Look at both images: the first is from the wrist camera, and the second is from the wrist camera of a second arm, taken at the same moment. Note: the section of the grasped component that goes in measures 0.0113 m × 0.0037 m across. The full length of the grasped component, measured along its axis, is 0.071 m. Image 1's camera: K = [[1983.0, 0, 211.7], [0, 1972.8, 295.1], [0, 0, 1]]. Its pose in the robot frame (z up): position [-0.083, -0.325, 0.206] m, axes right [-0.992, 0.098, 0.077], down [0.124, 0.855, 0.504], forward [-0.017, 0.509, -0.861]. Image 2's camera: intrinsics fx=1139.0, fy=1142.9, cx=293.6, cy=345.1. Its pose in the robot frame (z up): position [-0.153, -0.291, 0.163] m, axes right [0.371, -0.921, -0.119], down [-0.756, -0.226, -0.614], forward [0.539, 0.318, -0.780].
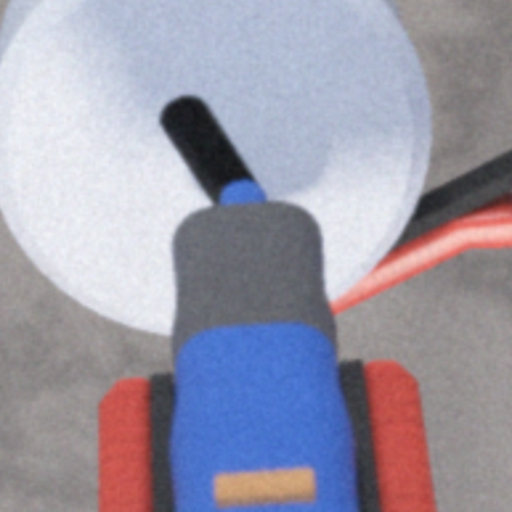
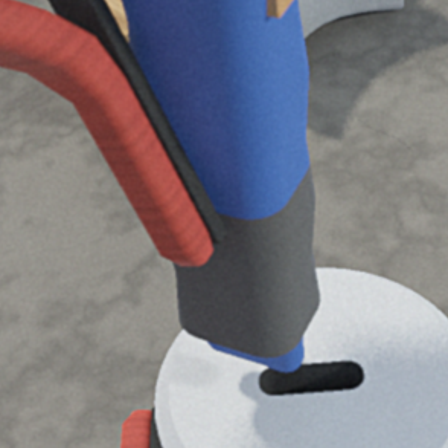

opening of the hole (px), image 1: (211, 157)
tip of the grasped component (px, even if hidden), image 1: (247, 242)
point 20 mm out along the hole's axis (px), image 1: (225, 266)
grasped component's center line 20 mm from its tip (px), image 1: (256, 366)
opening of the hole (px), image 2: (311, 377)
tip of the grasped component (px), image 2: (255, 349)
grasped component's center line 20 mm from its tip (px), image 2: (238, 213)
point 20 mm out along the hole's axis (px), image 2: (301, 256)
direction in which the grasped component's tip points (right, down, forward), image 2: [0.05, 0.64, 0.76]
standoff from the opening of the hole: 5.4 mm
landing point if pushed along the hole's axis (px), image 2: (259, 378)
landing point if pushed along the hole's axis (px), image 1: (242, 214)
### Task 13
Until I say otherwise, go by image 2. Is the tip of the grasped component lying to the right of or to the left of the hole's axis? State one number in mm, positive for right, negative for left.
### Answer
-5.8
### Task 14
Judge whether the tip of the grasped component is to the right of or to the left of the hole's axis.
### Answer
left
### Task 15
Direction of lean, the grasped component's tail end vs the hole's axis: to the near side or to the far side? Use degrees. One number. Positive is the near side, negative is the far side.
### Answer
-2
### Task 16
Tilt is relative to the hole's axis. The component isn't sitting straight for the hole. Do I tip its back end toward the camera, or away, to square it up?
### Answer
Toward
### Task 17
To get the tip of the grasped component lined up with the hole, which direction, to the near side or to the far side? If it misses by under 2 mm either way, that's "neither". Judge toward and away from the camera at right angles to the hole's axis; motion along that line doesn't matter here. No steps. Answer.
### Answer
neither
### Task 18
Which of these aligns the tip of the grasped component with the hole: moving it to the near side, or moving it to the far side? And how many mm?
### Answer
0.7 mm to the near side
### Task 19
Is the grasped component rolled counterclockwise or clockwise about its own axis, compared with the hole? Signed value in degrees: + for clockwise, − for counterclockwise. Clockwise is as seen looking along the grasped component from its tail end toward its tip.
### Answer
27
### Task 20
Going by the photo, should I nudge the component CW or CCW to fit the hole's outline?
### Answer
Nudge it 27° CCW.
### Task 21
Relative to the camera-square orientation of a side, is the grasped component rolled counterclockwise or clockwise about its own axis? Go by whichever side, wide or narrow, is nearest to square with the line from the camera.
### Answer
clockwise
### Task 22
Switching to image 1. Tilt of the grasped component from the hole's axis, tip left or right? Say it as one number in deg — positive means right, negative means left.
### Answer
2
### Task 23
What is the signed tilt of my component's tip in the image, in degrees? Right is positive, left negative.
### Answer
2°
